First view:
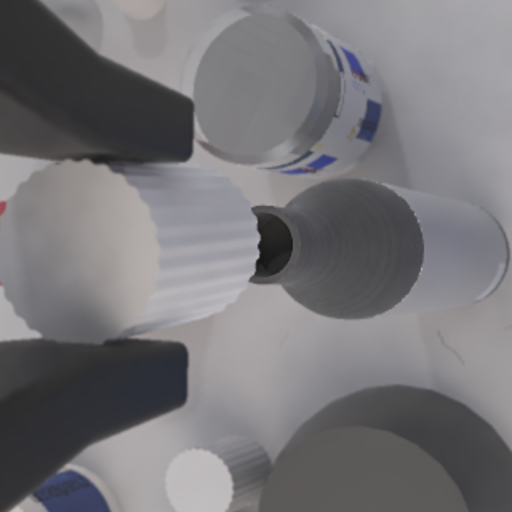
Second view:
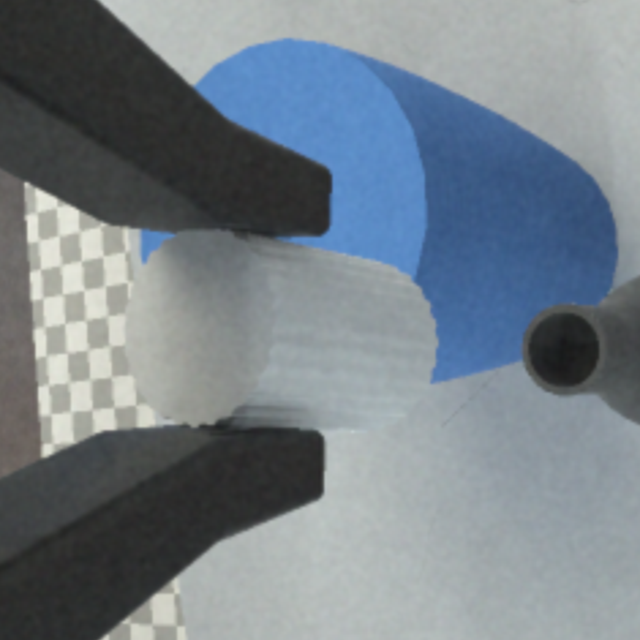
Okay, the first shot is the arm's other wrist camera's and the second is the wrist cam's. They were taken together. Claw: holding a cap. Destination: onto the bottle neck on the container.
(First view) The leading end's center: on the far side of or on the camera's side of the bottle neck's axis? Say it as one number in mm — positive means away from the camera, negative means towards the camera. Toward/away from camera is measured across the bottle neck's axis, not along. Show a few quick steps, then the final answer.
The first view: leading end at (186, 241), bottle neck at (261, 244)
The second view: leading end at (363, 346), bottle neck at (563, 349)
Let g be the gap along the axis, d the offset away from the first view's camera, and s the offset downward in the first view
s ≈ 0.0 mm
In the first view it looks 8.8 mm out along the axis: 0.36 g + 0.93 d = 8.8
In the second view it looks 20.8 mm out along the axis: 0.41 g - 0.91 d - 0.04 s = 20.8
Solving: g = 38.6 mm, d = -5.5 mm
Answer: -5.5
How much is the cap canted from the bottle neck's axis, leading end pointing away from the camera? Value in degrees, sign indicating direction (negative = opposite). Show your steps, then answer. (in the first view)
Leading end at (186, 241)
20 mm back along its center line: (107, 250)
If it were straight, that would be at (103, 237)
The difference has a component of 4.4 px towards the camera
At about 8.56 px/mm, that's 4.4 / 8.56 = 0.5 mm
Its tail end leans asin(0.5 / 20) = 1° that way, so its leading end points away from the camera
Answer: 1
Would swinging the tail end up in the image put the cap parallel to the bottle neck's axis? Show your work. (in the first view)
Leading end at (186, 241)
20 mm back along its center line: (107, 250)
If it were straight, that would be at (103, 237)
The difference has a component of 12.5 px down in the image
At about 9.74 px/mm, that's 12.5 / 9.74 = 1.3 mm
Its tail end leans asin(1.3 / 20) = 4° that way, so its leading end points up in the image
Answer: Yes
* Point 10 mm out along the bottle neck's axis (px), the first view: (235, 243)
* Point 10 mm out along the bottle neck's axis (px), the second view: (529, 349)
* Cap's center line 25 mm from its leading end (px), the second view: (210, 327)
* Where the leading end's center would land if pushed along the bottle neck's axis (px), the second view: (523, 347)
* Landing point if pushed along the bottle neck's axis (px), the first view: (297, 246)
